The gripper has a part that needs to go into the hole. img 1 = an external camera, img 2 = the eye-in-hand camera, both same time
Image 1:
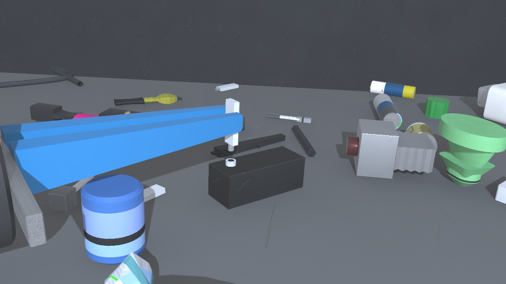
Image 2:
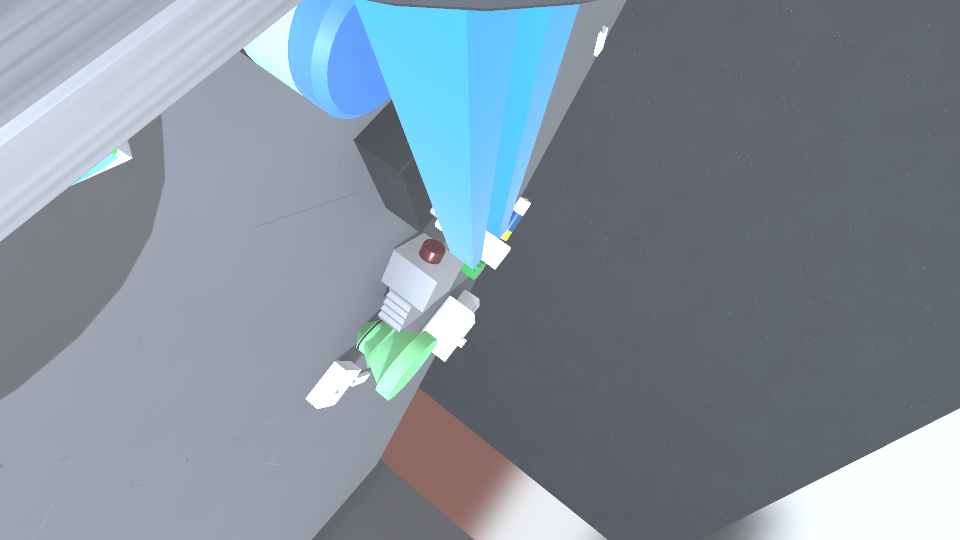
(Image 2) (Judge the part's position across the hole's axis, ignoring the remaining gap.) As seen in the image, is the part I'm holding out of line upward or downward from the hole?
downward
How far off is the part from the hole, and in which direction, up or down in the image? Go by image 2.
14.4 mm down
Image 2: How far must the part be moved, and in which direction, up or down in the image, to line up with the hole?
14.4 mm up
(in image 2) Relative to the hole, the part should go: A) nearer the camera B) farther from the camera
B
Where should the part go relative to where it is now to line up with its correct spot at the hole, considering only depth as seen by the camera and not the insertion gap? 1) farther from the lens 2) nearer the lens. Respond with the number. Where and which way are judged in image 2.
1
